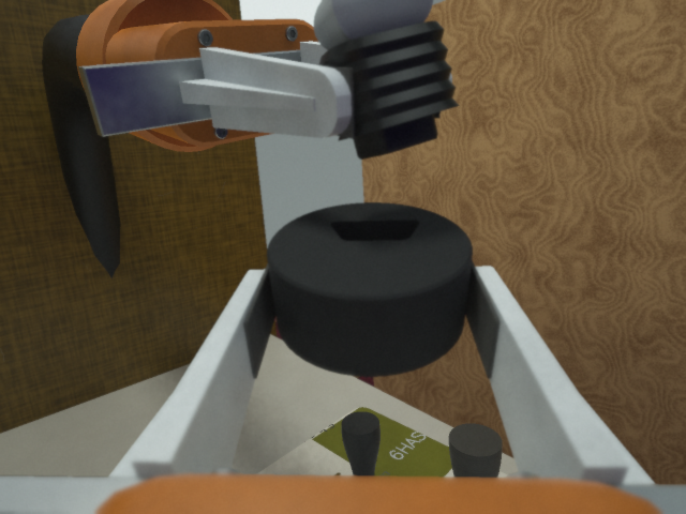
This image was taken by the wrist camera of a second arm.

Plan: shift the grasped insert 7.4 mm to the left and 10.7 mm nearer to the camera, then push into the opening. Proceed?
No. Tilt the grasped insert's back end 15° to the right and 12° nearer to the camera, pivoting on its leading end. Turn it 24° clockwise, as seen from its back end. Then make that move, and guide it straight in.
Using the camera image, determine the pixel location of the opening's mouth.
[375, 230]
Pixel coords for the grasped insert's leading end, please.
[403, 147]
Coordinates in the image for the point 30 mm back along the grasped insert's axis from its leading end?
[375, 27]
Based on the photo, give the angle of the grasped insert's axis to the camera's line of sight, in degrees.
86°
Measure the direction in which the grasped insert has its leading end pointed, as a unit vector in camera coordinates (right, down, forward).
[0.27, 0.93, 0.26]
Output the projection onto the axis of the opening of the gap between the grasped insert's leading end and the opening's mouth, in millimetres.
19.3 mm
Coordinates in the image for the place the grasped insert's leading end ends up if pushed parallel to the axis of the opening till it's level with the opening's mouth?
[401, 214]
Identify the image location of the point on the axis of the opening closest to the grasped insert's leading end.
[374, 159]
